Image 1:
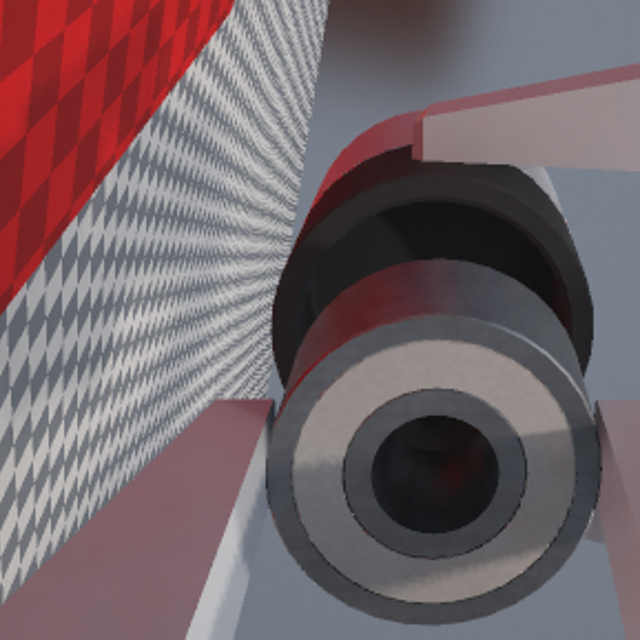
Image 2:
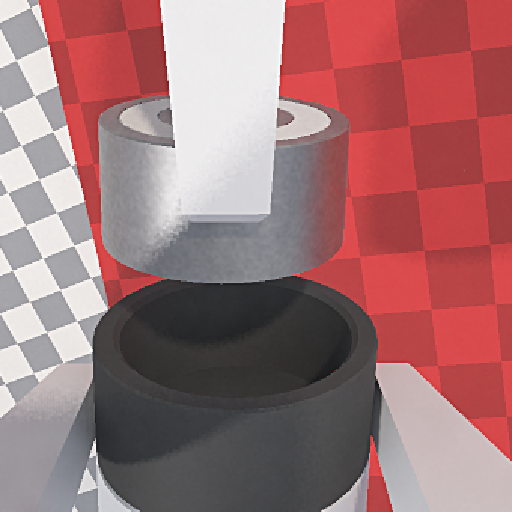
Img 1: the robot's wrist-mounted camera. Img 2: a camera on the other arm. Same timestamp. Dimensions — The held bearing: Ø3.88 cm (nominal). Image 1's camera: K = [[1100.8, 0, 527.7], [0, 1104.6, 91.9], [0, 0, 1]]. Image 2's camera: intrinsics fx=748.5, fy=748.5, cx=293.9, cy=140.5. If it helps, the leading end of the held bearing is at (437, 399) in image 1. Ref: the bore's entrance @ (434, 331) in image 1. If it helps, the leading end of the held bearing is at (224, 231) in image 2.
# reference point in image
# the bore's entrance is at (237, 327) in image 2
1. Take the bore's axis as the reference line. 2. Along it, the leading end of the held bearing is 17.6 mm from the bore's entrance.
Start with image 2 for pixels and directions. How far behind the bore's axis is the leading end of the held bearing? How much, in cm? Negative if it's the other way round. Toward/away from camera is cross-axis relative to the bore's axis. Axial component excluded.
-0.06
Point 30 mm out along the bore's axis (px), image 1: (430, 428)

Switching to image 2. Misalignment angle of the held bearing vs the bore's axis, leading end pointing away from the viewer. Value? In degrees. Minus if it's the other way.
0.0
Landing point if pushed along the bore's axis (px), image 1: (438, 346)
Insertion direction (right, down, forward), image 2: [-0.03, 0.97, 0.25]
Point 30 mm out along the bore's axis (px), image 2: (240, 157)

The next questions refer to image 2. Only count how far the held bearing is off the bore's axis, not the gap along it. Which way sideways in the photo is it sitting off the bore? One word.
left

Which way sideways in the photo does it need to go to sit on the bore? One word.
right
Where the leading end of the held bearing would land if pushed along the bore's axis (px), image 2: (223, 328)
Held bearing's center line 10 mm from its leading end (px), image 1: (436, 436)
